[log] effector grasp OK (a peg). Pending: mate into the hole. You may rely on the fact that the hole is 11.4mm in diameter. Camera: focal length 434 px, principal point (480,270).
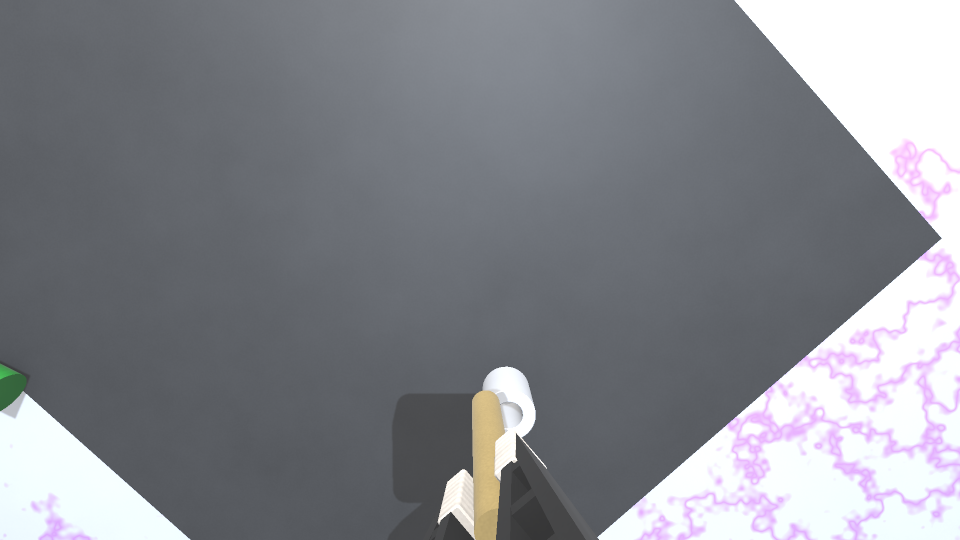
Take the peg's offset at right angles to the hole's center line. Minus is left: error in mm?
-9.1 mm
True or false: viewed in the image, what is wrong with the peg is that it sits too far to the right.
False
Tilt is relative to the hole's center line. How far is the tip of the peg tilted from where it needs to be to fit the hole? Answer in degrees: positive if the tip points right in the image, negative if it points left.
-2°
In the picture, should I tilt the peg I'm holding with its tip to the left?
No
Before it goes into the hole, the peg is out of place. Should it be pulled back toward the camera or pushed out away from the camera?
Pushed out
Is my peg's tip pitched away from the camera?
Yes.
